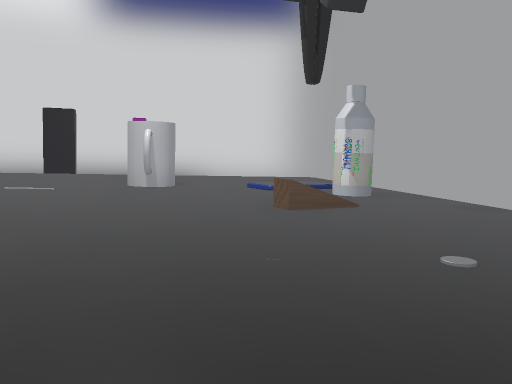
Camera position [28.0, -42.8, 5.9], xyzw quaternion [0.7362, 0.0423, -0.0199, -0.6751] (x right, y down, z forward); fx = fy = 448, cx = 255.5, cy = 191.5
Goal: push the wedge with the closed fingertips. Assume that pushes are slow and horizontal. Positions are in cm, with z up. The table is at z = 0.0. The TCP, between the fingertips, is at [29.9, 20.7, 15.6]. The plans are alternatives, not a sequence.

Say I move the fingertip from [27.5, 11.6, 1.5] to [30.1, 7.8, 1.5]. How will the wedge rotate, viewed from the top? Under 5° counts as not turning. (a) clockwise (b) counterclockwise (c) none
a

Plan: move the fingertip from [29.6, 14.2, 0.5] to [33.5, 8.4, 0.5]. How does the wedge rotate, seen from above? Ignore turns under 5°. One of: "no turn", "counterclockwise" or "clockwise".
clockwise

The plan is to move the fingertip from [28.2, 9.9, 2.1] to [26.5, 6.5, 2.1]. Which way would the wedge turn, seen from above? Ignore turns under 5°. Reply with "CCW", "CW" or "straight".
CCW
